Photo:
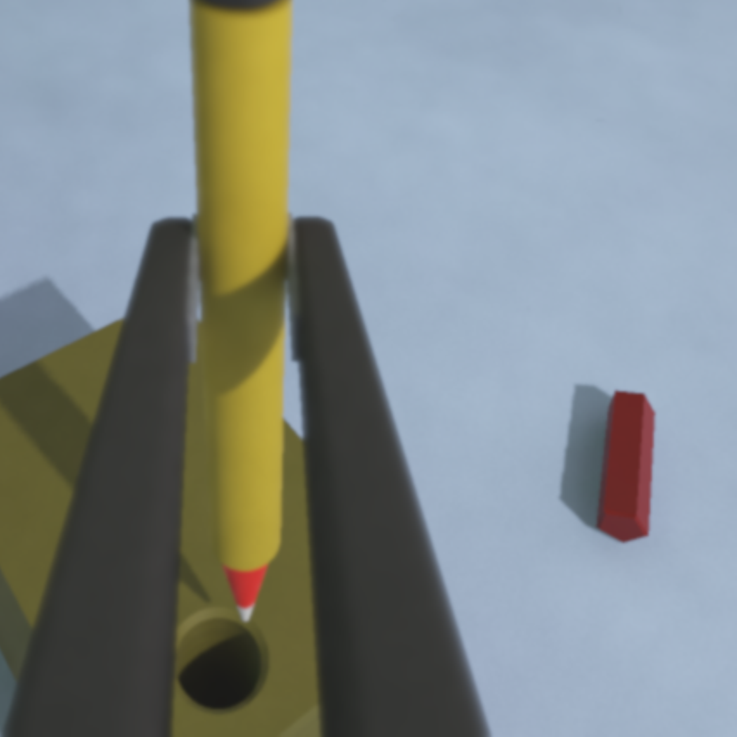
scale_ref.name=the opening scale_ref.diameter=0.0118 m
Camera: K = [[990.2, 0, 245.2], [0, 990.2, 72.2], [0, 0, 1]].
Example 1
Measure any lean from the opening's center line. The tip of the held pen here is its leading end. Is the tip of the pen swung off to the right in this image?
Yes.

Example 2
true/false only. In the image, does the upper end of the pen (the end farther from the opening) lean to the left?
true

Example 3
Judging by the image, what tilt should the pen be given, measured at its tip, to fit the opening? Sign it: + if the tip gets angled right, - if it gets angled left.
-3°

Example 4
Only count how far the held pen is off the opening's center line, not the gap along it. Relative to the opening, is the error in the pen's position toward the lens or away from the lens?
Away from the lens

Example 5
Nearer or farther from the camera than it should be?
farther

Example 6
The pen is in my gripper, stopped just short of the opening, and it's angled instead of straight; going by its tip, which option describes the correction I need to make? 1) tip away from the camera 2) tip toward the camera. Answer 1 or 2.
1

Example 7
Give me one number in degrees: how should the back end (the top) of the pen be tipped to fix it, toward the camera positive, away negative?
+3°

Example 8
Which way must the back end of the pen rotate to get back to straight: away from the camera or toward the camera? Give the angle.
Toward the camera, 3°

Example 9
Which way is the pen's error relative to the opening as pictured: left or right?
Right
